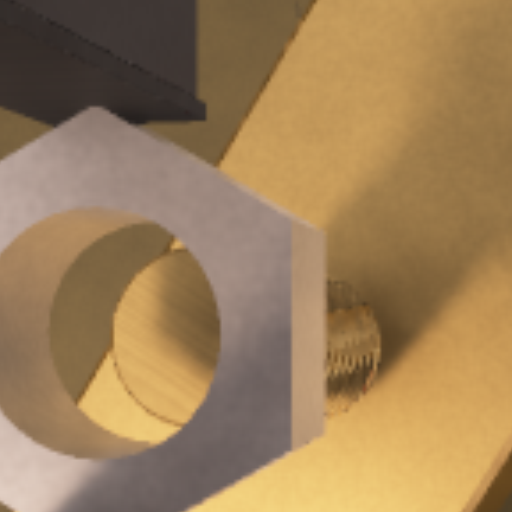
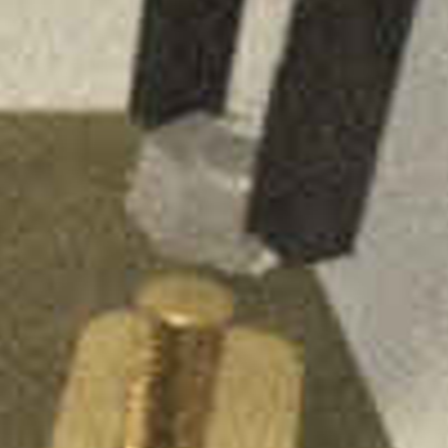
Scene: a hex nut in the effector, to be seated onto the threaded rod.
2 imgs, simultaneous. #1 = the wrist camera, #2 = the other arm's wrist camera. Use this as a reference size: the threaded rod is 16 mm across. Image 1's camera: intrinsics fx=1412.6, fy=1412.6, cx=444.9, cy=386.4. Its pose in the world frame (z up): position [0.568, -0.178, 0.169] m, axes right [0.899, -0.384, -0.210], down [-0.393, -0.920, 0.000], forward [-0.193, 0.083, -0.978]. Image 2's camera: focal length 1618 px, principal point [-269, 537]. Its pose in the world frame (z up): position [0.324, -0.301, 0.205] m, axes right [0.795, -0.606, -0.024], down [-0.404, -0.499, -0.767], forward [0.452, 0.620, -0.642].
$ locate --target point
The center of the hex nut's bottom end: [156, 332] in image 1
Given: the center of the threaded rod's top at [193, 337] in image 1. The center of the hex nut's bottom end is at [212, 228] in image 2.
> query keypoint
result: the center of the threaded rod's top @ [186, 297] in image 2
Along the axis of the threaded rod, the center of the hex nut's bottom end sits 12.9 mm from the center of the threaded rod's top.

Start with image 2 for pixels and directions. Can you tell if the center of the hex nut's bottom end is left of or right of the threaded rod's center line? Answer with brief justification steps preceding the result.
Leading end at [212, 228], threaded rod at [186, 297]
Gap along the axis ≈ 12.9 mm
Pushed straight on, it lands at [199, 295]
Its miss has a component of 12.4 px right
Scale that way ≈ 6.04 px/mm
Offset = 12.4 / 6.04 = 2.1 mm
=> right
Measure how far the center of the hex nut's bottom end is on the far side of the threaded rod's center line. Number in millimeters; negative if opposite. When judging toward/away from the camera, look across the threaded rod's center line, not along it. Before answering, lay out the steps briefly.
Image 2: leading end at [212, 228], threaded rod at [186, 297]
Image 1: leading end at [156, 332], threaded rod at [193, 337]
Let g be the gap along the axis, d the offset away from image 2's camera, and s the offset to the right in image 2
s ≈ 2.1 mm
In image 2 it looks 11.7 mm out along the axis: 0.86 g + 0.51 d = 11.7
In image 1 it looks -0.1 mm across the axis (down is positive): -0.9 d + 0.45 s = -0.1
Solving: g = 12.9 mm, d = 1.2 mm
=> +1.2
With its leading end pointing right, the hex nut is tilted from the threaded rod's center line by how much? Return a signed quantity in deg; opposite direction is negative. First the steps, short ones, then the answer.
Leading end at [212, 228]
10 mm back along its center line: [231, 174]
If it were straight, that would be at [222, 173]
The difference has a component of 8.6 px right
At about 6.39 px/mm, that's 8.6 / 6.39 = 1.3 mm
Its tail end leans asin(1.3 / 10) = 7° that way, so its leading end points left
=> -7
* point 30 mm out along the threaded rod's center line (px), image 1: [9, 320]
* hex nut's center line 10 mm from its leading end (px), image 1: [113, 333]
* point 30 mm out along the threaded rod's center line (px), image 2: [216, 134]
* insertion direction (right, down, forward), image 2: [0.02, 0.77, 0.64]
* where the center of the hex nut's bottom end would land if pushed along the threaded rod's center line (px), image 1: [219, 338]
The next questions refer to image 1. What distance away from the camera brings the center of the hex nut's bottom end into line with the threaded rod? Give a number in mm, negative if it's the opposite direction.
+2.3
